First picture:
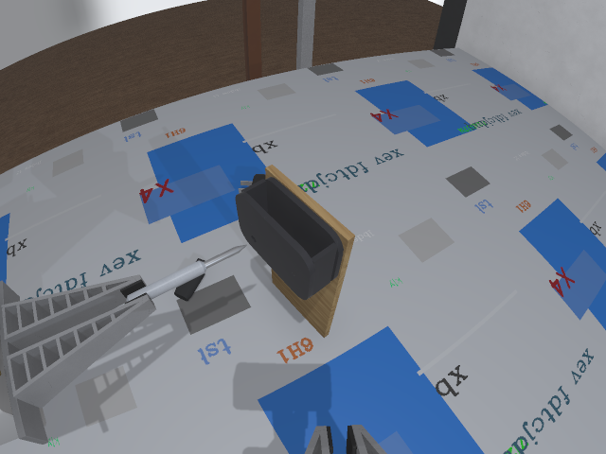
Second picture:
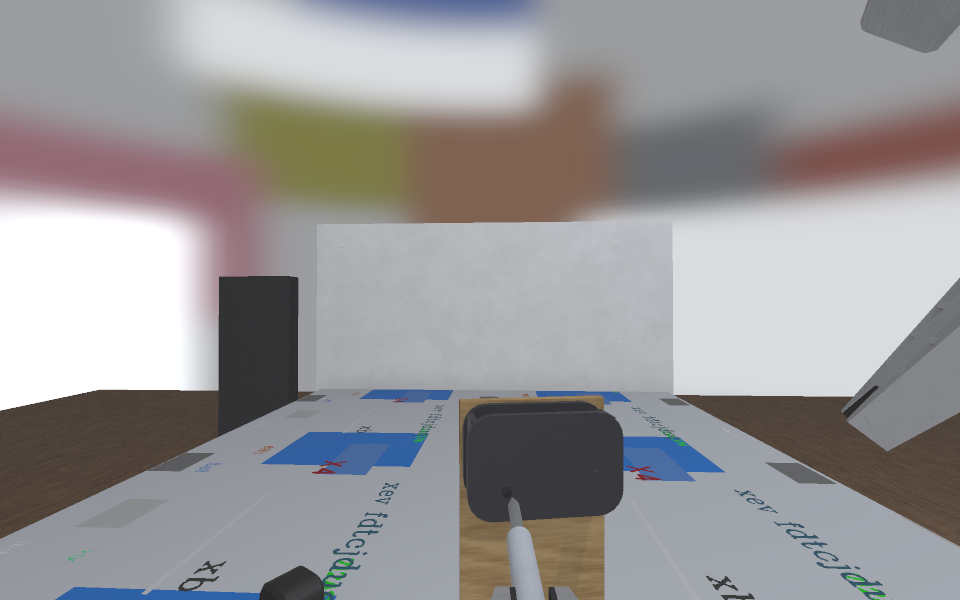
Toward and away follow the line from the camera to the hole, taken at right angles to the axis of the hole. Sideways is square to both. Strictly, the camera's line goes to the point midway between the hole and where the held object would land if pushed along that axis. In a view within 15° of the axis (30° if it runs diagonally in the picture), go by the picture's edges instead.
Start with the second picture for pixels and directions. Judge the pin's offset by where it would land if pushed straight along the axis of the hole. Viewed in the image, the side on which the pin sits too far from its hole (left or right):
Right

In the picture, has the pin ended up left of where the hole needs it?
No

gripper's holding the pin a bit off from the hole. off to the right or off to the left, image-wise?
to the right

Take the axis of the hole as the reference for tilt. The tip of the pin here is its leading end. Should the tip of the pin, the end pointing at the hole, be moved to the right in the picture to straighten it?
No

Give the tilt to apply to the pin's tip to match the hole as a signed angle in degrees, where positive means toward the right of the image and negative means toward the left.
-7°
